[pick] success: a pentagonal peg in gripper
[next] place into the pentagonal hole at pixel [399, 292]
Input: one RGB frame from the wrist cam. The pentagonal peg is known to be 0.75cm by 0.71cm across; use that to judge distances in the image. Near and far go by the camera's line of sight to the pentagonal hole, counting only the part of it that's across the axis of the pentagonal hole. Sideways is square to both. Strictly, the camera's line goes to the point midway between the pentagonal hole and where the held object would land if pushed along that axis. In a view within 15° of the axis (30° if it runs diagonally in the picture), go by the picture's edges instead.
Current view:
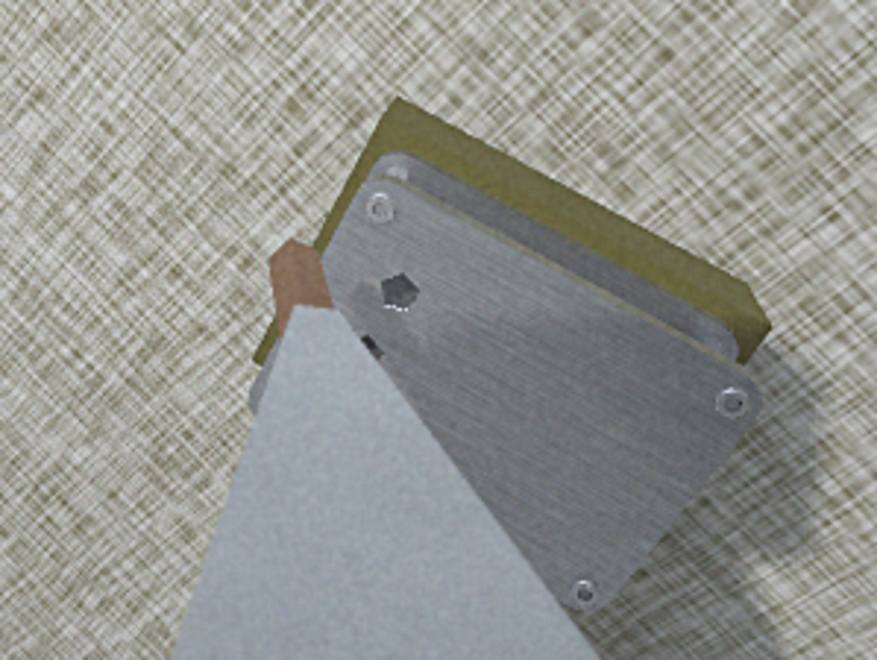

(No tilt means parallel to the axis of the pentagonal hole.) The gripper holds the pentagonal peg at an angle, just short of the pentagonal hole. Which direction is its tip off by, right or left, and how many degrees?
Left, 19 degrees

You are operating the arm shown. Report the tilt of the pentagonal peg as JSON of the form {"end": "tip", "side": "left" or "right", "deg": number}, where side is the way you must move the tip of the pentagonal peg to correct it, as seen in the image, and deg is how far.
{"end": "tip", "side": "right", "deg": 19}

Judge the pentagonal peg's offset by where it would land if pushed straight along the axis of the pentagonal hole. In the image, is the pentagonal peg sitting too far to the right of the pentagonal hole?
No

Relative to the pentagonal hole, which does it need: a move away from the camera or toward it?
away

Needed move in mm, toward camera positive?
-16 mm

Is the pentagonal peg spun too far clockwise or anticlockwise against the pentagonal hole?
anticlockwise
